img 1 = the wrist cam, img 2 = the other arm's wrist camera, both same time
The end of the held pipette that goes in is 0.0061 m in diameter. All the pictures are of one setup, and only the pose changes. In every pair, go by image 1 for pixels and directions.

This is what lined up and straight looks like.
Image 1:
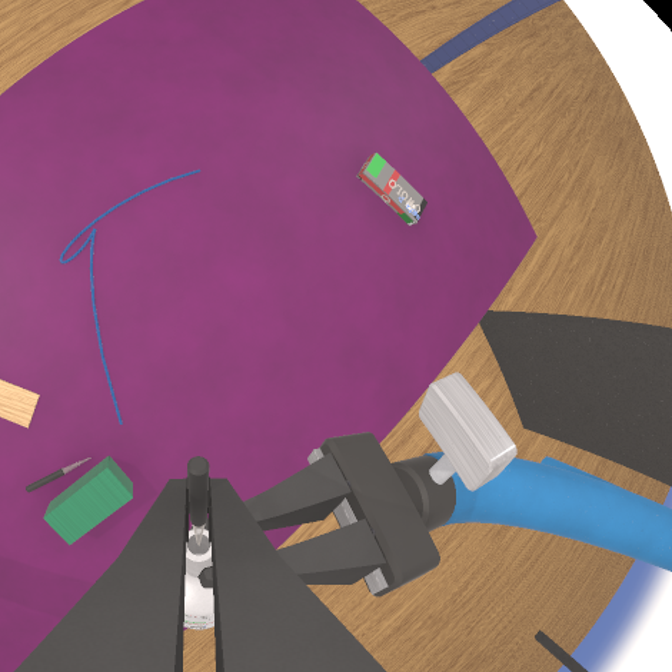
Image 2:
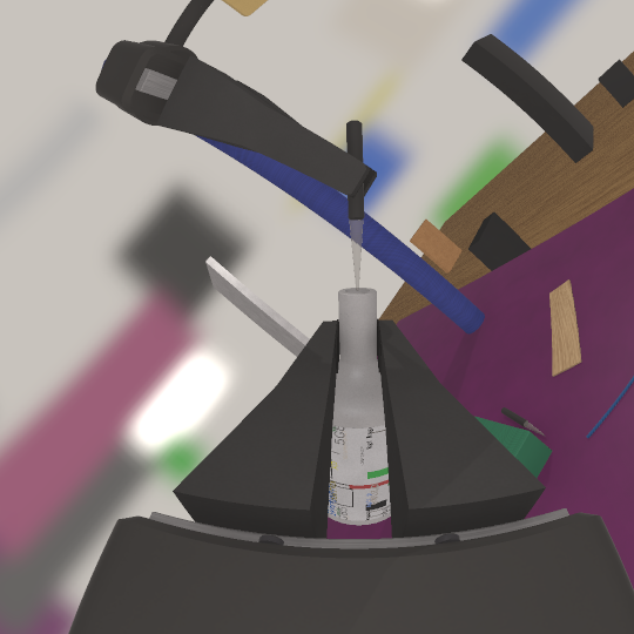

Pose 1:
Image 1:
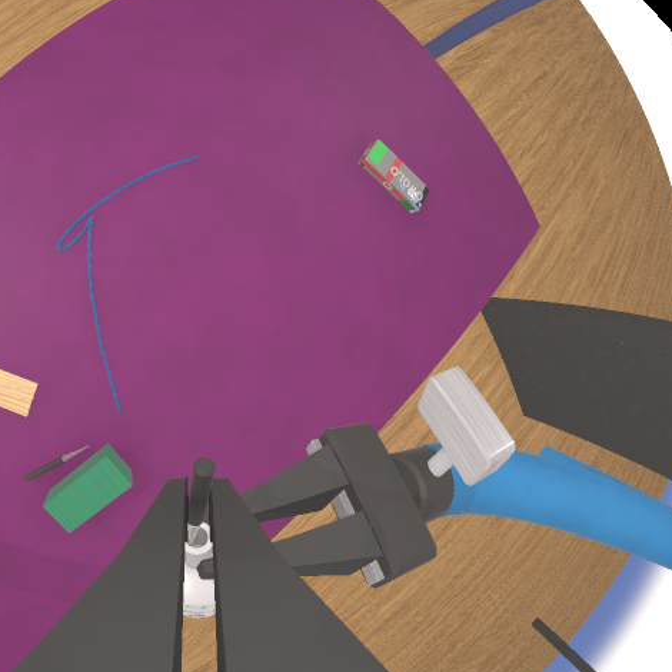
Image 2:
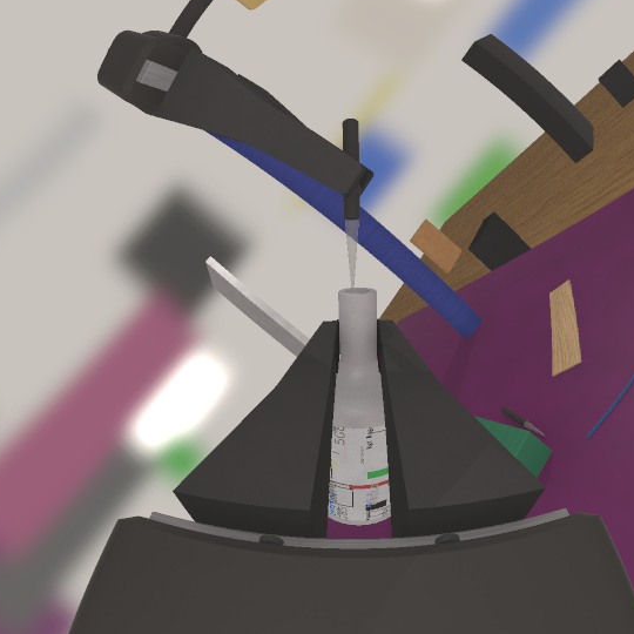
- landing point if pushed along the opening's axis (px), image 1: x=190, y=543

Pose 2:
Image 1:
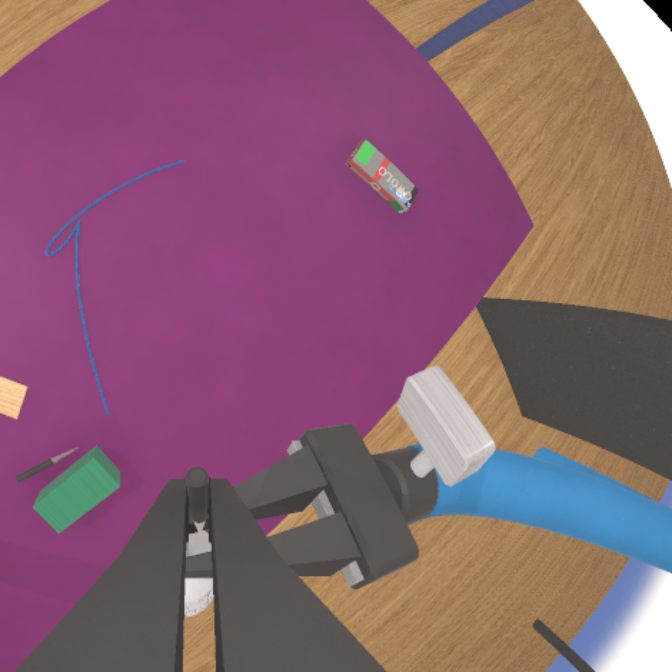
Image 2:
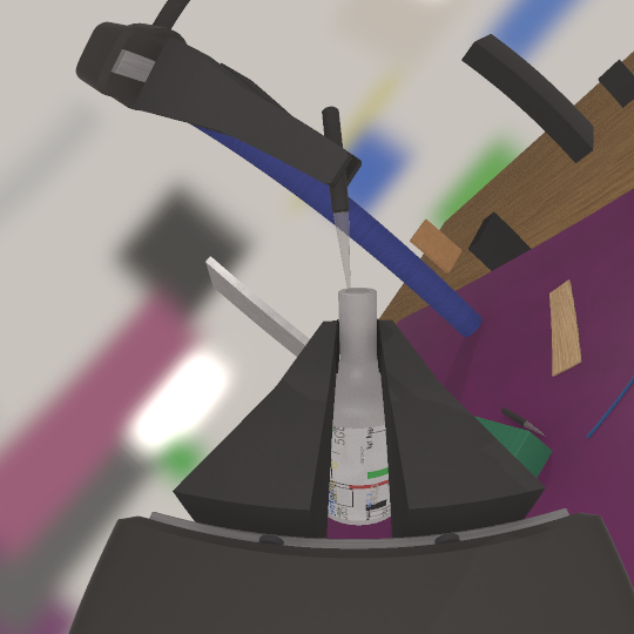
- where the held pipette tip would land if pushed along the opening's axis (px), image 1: x=200, y=534

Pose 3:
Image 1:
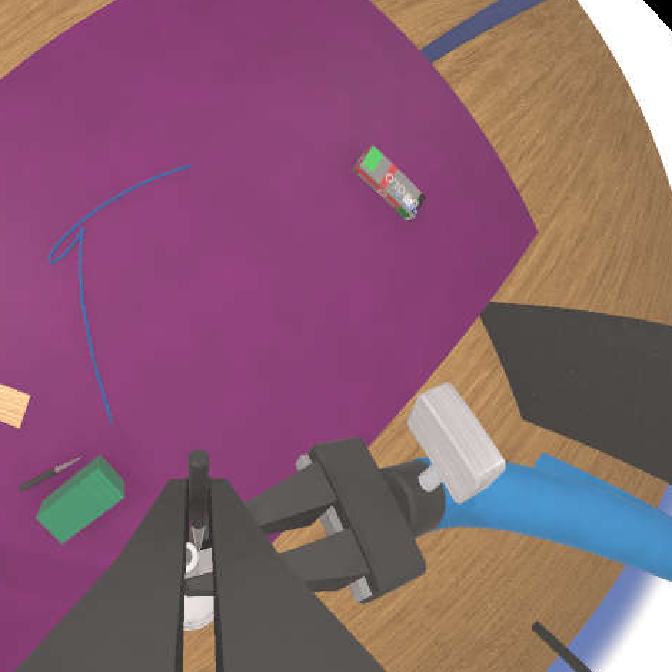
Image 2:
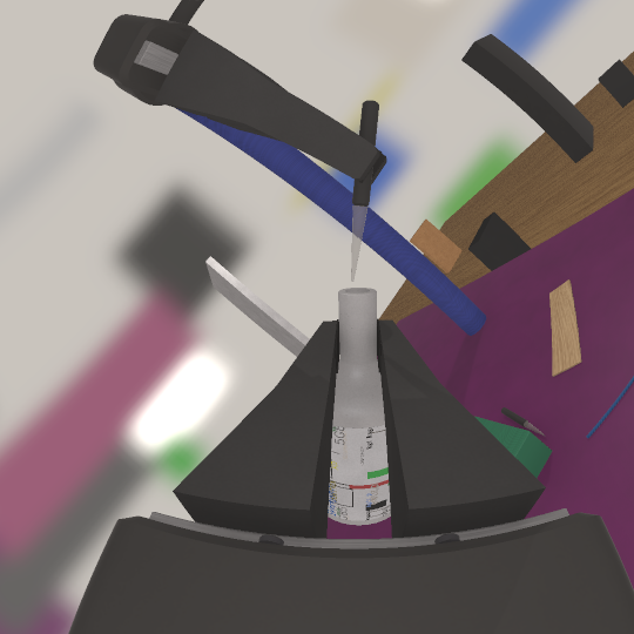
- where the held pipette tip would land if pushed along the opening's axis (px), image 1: x=198, y=555

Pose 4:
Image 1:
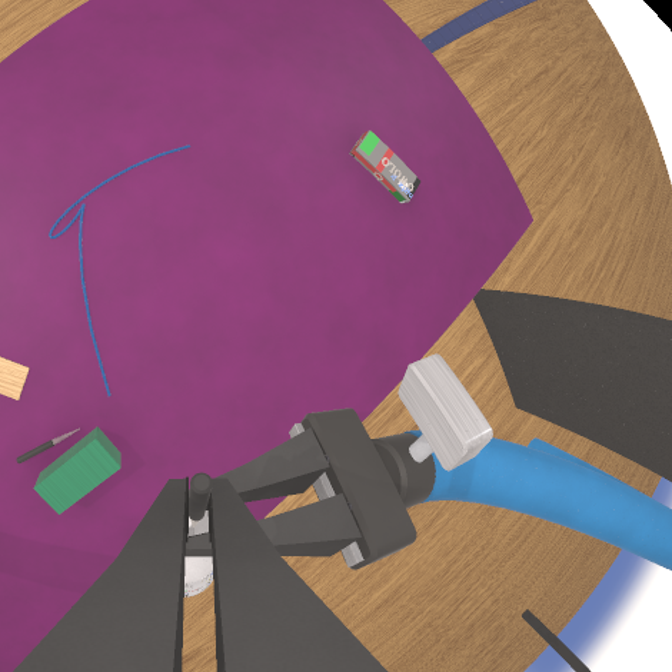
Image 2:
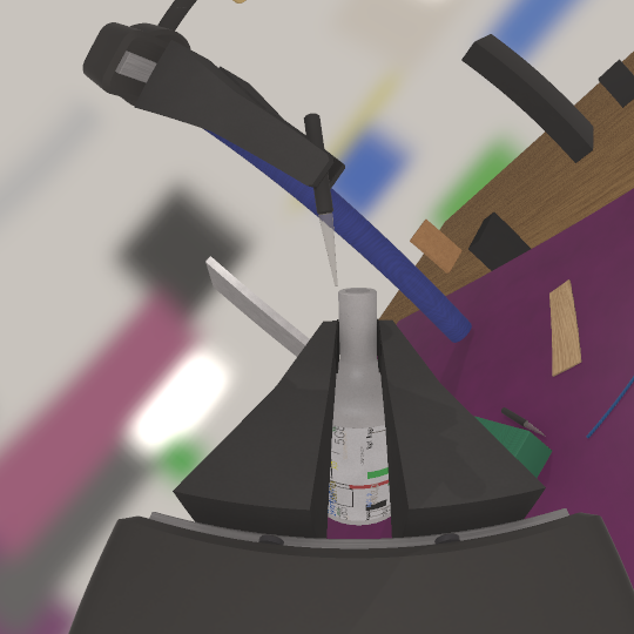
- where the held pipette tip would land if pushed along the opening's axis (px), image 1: x=193, y=528
